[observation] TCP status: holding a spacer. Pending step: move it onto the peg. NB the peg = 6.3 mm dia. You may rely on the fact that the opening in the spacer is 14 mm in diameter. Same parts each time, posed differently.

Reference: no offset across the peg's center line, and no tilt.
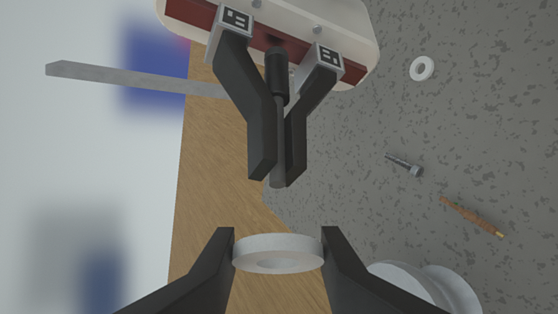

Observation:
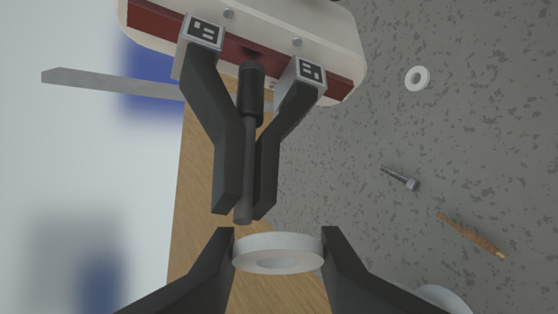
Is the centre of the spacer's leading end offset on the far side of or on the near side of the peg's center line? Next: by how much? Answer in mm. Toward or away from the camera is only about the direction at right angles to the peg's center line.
far side, 6 mm
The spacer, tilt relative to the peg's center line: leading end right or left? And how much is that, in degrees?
0°
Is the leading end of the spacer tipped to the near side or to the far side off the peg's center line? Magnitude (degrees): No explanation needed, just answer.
0°
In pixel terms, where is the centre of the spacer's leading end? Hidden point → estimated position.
(277, 247)
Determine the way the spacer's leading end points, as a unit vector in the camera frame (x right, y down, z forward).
[-0.01, -0.82, 0.57]

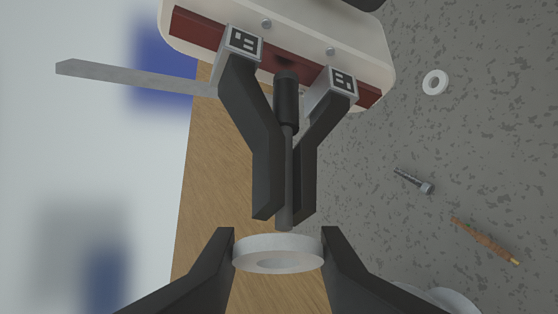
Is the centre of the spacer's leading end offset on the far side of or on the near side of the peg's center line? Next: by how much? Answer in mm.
0 mm
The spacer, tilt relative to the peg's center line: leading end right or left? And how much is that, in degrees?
left, 2°
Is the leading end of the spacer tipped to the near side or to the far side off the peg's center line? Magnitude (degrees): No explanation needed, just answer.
0°
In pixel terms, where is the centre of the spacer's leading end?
(277, 247)
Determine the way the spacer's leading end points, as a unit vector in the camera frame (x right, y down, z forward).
[-0.01, -0.83, 0.55]

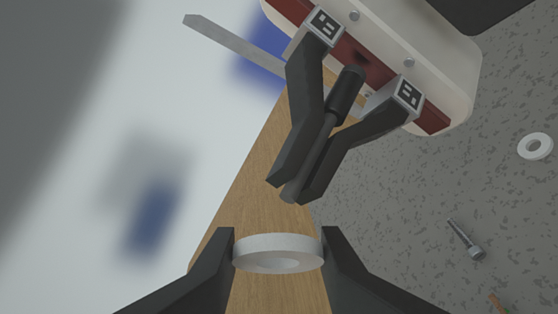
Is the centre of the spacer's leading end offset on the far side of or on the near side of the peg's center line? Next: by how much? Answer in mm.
0 mm
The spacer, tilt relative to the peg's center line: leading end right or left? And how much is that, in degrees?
left, 27°
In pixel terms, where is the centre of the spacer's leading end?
(277, 247)
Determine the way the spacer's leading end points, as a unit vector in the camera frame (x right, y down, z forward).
[-0.01, -0.83, 0.55]

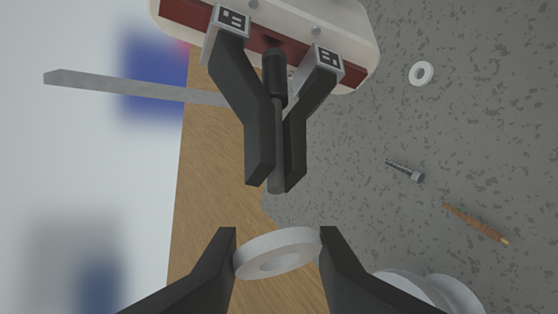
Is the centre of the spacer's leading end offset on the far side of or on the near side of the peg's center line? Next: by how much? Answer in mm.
far side, 5 mm
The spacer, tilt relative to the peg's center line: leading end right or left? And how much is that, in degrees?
left, 15°
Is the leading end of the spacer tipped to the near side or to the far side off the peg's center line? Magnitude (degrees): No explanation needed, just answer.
far side, 1°
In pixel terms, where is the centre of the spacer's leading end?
(275, 246)
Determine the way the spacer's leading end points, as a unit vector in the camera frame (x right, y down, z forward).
[-0.28, -0.78, 0.56]

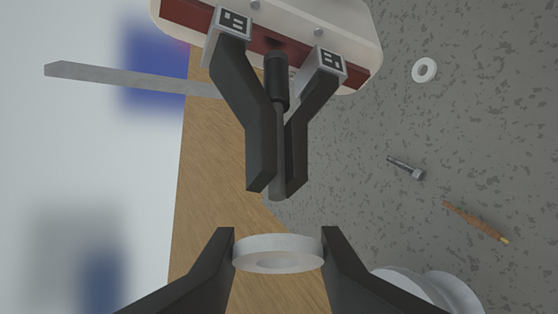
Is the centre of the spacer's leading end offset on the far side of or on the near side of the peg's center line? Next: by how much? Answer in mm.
far side, 3 mm
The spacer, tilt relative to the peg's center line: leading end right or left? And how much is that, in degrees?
0°
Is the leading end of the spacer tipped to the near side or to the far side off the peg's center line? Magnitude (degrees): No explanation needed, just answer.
0°
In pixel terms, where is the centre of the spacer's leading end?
(277, 247)
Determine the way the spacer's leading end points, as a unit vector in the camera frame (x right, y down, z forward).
[-0.01, -0.84, 0.55]

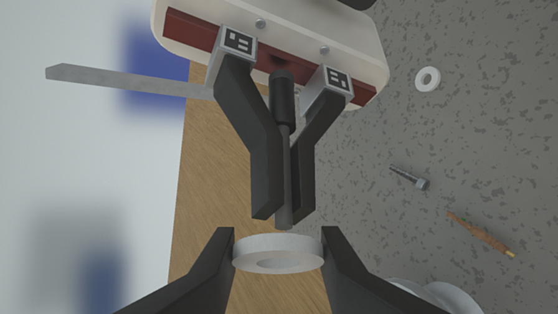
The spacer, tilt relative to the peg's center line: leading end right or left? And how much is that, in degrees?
0°
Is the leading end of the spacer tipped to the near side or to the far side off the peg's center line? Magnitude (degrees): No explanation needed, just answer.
0°
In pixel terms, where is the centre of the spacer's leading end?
(277, 247)
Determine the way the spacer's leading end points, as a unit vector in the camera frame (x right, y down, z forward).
[-0.01, -0.83, 0.55]

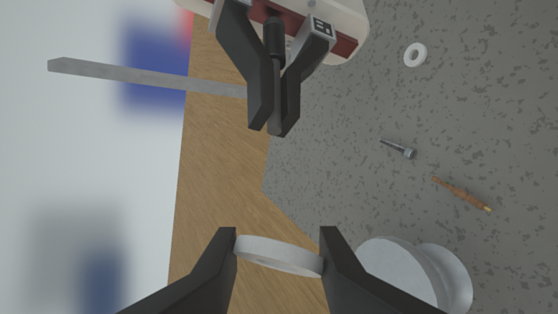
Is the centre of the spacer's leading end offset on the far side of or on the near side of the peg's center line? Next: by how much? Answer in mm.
0 mm
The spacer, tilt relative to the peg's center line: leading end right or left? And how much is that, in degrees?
right, 15°
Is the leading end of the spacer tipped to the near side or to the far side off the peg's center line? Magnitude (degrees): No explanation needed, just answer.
near side, 8°
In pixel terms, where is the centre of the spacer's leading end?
(280, 248)
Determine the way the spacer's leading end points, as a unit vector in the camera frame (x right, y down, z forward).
[0.25, -0.87, 0.42]
